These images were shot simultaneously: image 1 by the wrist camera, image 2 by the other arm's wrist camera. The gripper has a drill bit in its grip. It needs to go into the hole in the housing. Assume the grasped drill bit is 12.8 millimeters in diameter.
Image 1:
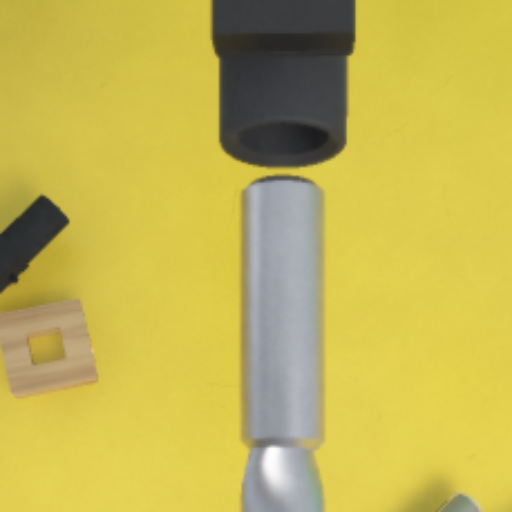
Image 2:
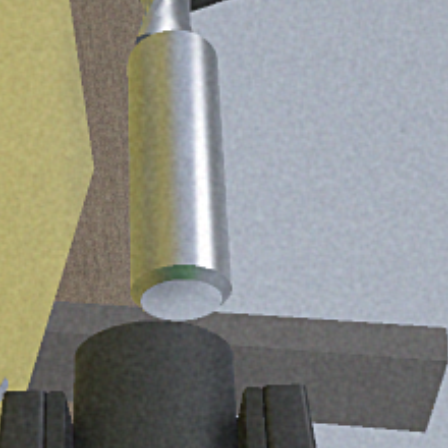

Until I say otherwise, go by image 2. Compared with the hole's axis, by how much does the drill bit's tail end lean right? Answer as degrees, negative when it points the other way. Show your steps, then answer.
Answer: Leading end at [181, 300]
30 mm back along its center line: [174, 110]
If it were straight, that would be at [174, 110]
The difference has a component of 0.0 px right
At about 7.26 px/mm, that's 0.0 / 7.26 = 0.0 mm
Its tail end leans asin(0.0 / 30) = 0° that way
Answer: 0
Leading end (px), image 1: [282, 187]
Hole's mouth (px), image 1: [282, 145]
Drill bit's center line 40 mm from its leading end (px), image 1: [282, 455]
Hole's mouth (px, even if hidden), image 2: [153, 356]
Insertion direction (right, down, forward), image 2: [0.02, 0.93, -0.37]
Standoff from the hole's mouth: 7.7 mm
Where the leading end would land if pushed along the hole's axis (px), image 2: [183, 355]
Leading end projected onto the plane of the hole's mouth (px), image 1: [282, 136]
